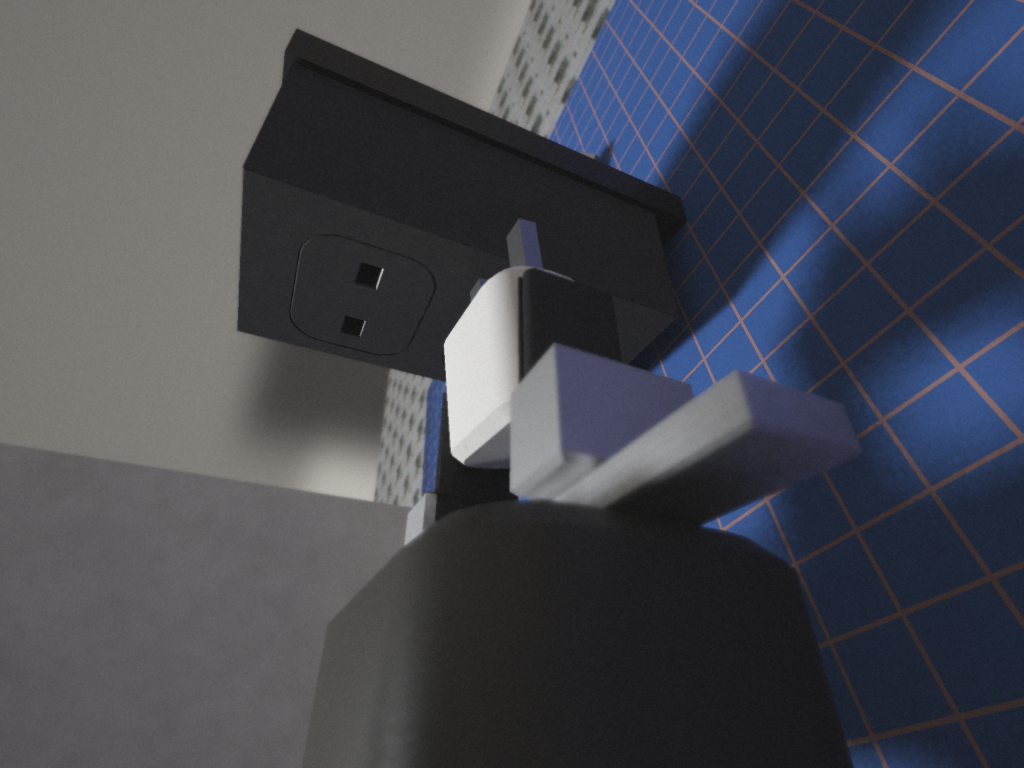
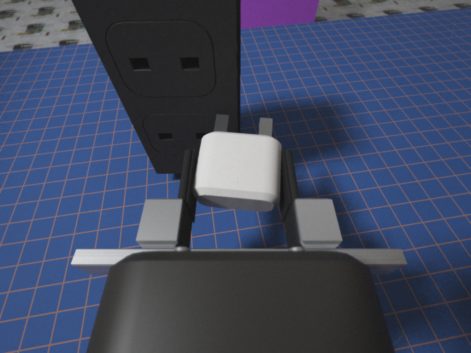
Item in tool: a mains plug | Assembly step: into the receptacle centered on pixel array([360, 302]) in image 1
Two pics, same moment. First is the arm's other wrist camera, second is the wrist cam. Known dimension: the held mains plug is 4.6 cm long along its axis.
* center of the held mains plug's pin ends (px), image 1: (499, 258)
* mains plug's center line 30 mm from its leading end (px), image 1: (513, 372)
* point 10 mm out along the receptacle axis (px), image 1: (354, 331)
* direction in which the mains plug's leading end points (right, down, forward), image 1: [-0.11, -0.90, 0.41]
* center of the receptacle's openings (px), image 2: (165, 64)
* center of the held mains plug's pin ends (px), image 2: (244, 118)
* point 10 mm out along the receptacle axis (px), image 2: (161, 78)
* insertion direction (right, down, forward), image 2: [0.00, -0.83, 0.56]
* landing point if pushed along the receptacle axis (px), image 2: (244, 111)
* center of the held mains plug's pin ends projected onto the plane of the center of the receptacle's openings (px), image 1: (499, 243)
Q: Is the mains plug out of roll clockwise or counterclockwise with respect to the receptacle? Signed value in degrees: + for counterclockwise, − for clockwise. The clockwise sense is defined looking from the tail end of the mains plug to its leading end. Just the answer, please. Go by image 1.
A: -0.8
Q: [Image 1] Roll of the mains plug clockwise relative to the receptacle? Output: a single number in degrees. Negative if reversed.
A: 0.8
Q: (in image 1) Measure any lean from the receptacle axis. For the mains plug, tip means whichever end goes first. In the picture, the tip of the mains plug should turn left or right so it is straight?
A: right
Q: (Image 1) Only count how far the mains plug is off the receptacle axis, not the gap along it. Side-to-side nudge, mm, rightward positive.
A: -33 mm
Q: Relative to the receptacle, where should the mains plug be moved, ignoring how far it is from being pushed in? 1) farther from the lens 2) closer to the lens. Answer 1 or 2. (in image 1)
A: 1
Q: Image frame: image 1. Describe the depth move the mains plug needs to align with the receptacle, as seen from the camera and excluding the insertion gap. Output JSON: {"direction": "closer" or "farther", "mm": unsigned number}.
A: {"direction": "farther", "mm": 29}
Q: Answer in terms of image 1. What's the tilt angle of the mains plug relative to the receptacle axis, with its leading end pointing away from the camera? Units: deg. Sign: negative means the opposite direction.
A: -8.0
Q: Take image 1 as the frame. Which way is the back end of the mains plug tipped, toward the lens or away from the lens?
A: Away from the lens
